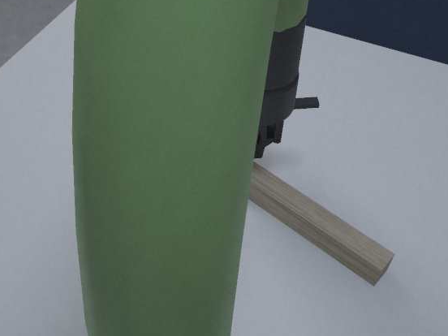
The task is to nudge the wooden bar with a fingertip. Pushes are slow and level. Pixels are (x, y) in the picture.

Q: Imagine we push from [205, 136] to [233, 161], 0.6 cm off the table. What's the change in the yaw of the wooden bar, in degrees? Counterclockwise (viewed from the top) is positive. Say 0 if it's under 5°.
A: 0
